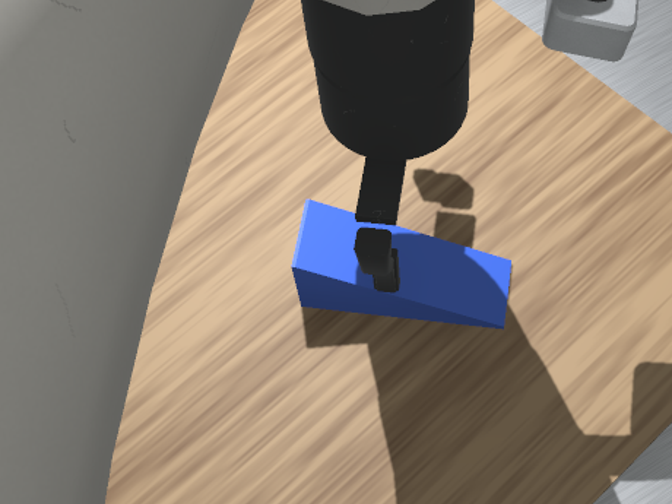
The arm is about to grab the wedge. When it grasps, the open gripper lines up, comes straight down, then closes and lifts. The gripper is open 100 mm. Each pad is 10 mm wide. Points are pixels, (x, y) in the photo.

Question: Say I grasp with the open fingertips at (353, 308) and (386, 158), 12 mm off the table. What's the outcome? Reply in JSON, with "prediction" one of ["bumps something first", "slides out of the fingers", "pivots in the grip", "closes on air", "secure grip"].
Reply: {"prediction": "secure grip"}
